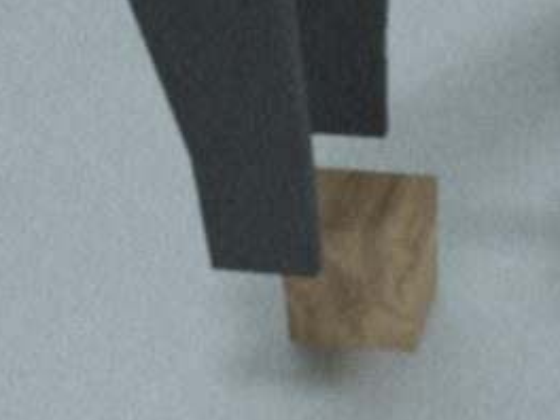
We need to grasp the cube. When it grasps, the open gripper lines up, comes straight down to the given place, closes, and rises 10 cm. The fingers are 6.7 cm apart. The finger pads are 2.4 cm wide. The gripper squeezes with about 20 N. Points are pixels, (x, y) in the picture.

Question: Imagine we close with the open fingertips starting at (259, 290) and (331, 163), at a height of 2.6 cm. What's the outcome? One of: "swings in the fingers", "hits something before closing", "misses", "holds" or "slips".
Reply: holds
